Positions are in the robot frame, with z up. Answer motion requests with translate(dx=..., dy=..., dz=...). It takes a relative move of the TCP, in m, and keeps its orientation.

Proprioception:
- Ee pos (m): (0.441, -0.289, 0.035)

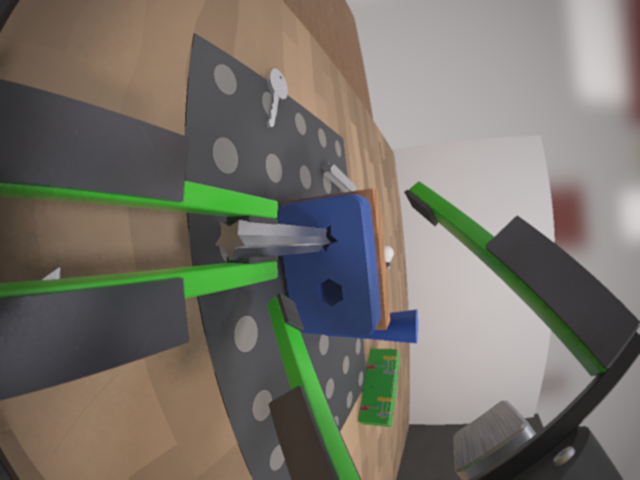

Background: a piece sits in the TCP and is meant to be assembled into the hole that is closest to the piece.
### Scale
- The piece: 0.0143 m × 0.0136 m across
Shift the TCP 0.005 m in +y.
translate(dx=0.000, dy=0.005, dz=0.000)
